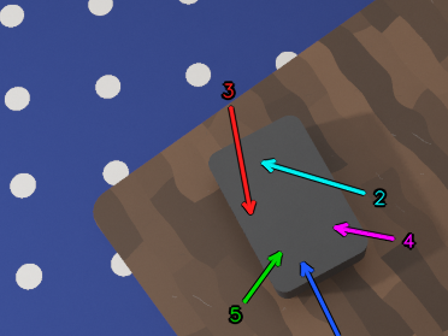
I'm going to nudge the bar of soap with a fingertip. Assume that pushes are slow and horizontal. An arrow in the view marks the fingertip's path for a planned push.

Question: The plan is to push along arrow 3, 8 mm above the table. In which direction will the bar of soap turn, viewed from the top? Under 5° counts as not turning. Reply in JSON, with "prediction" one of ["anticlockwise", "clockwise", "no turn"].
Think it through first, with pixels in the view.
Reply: The push goes from (230, 107) to (250, 212).
In the view, it goes mostly down.
The center of mass is at (288, 207).
The push's line passes left of the center of mass.
Pushing down, left of the center of mass, turns it counterclockwise.
Answer: {"prediction": "anticlockwise"}
